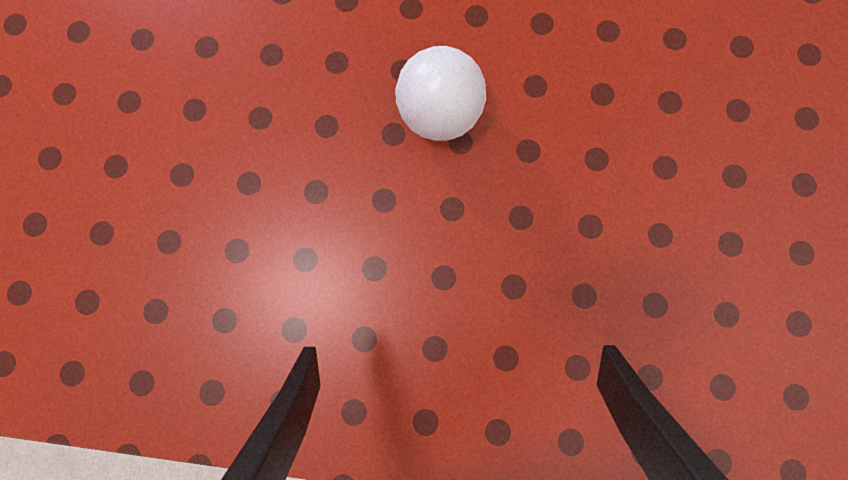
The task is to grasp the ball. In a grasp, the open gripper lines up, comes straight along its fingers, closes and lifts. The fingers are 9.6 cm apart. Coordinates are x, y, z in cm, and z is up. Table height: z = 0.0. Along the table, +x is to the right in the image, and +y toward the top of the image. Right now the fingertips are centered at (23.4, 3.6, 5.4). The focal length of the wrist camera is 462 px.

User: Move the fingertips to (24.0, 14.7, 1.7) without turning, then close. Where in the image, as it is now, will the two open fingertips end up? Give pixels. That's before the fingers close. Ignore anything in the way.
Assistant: (356, 101) and (570, 99)

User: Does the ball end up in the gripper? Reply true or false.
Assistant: true

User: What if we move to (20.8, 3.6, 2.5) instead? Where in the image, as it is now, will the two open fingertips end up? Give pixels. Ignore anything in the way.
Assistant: (271, 355) and (507, 354)

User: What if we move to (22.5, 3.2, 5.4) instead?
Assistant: (291, 379) and (573, 378)
